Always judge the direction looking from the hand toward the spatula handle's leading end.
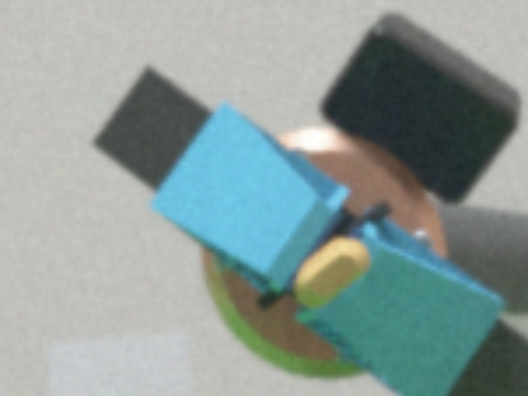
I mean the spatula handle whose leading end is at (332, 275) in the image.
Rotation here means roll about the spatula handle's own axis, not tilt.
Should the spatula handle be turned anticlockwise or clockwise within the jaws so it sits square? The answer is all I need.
Clockwise
